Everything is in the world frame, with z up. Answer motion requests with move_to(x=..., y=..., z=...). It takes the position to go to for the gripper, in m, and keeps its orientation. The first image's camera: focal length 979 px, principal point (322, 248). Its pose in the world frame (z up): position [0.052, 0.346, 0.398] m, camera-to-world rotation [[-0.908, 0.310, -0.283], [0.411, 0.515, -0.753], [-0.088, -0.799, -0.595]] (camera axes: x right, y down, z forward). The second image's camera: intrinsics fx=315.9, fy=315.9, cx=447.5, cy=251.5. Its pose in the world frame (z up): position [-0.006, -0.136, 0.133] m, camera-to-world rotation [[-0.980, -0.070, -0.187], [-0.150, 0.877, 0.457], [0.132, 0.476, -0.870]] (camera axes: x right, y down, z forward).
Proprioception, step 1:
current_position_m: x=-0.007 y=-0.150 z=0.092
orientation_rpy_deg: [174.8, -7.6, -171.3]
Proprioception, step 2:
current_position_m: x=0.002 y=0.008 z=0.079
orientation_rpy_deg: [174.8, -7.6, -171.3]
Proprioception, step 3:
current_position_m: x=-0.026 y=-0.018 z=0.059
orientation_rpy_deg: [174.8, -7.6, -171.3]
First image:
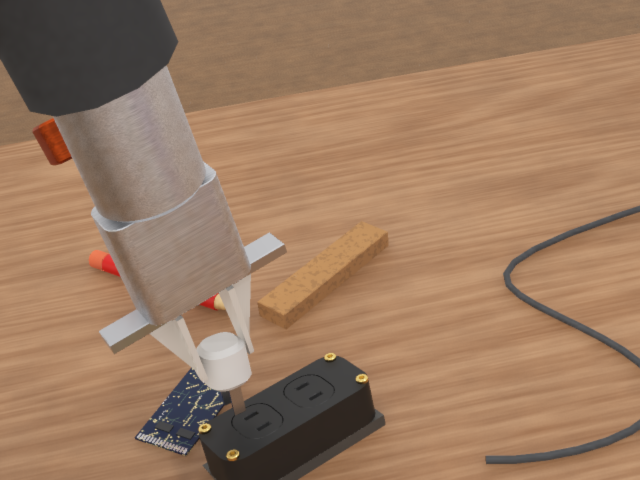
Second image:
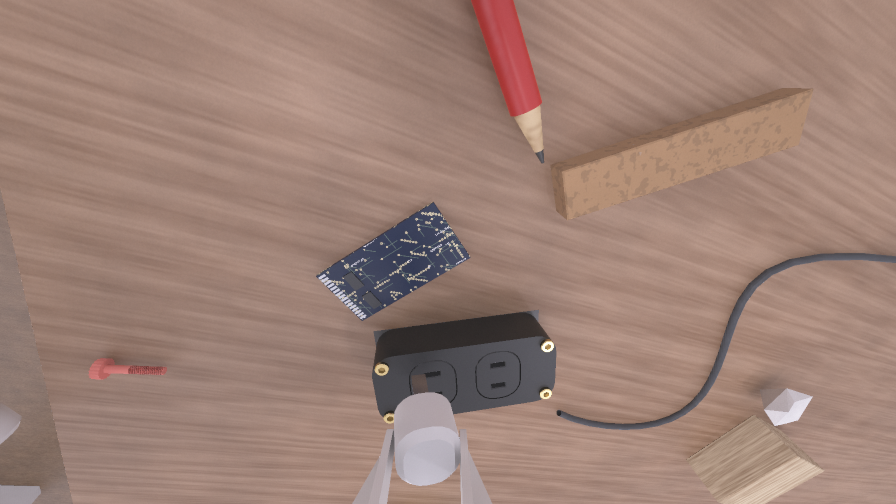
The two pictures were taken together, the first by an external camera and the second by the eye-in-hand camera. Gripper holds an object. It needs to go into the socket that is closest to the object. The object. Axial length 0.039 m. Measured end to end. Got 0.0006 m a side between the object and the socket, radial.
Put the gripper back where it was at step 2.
move_to(x=0.002, y=0.008, z=0.079)
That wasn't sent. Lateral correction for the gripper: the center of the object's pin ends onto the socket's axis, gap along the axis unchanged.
move_to(x=-0.034, y=-0.012, z=0.060)
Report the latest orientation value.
[174.8, -7.6, -171.3]
